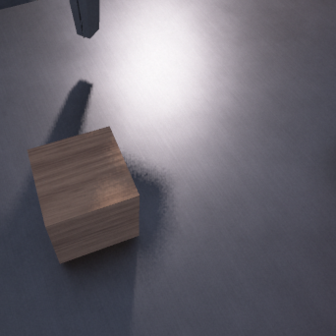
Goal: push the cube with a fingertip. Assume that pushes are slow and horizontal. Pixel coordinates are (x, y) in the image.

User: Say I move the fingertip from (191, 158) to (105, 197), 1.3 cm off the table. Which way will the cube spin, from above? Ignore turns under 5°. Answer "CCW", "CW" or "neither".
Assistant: neither
